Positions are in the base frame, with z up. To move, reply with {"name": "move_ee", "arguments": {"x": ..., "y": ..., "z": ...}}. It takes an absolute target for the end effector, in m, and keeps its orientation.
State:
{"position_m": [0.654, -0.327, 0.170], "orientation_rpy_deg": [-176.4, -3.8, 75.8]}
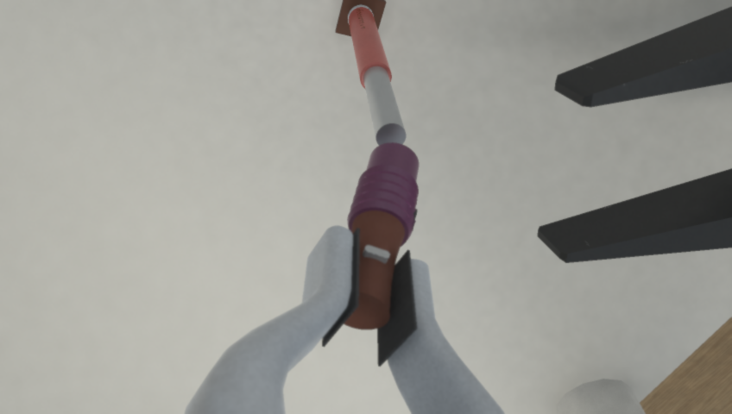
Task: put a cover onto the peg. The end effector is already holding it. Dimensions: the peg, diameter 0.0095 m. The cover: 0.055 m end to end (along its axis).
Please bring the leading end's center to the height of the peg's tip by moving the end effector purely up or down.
{"name": "move_ee", "arguments": {"x": 0.654, "y": -0.327, "z": 0.158}}
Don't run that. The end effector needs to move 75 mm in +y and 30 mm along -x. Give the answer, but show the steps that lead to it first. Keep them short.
Now at [0.654, -0.327, 0.170]
Move by [-0.030, 0.075, 0.000]
x: 0.654 - 0.030 = 0.624
y: -0.327 + 0.075 = -0.252
z: 0.170 + 0.000 = 0.170
Answer: {"name": "move_ee", "arguments": {"x": 0.624, "y": -0.252, "z": 0.170}}
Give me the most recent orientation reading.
[-176.4, -3.8, 75.8]
